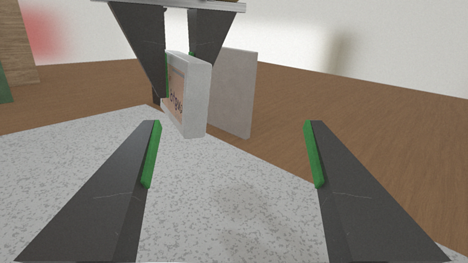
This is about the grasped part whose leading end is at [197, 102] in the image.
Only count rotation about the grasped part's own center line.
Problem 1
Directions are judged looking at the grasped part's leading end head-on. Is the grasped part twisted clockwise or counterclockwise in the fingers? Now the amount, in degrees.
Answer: 5° clockwise
